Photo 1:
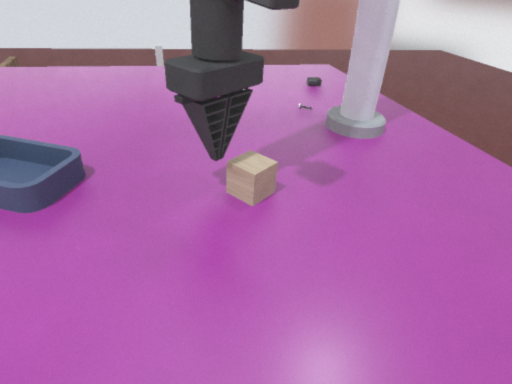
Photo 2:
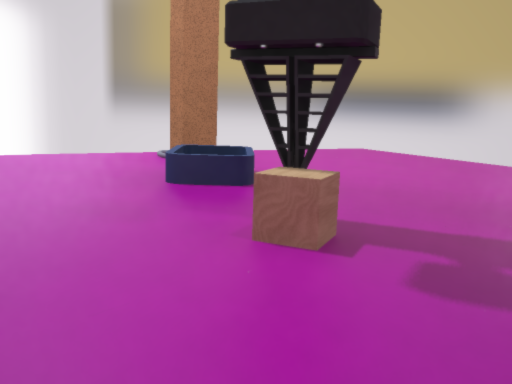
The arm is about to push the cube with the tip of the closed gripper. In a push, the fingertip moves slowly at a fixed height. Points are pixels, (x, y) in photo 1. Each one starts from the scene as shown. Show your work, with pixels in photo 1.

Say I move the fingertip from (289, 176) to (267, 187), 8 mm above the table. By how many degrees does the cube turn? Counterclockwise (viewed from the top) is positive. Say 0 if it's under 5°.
Center of mass: (251, 177)
Looking along the push, its line passes 13 mm left of the center of mass.
Pushing on the left turns it clockwise.
Answer: -28

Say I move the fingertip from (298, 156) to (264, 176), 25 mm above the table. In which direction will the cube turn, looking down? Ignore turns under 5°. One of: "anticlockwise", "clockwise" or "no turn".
Center of mass: (251, 177)
Looking along the push, its line passes 14 mm left of the center of mass.
Pushing on the left turns it clockwise.
Answer: clockwise
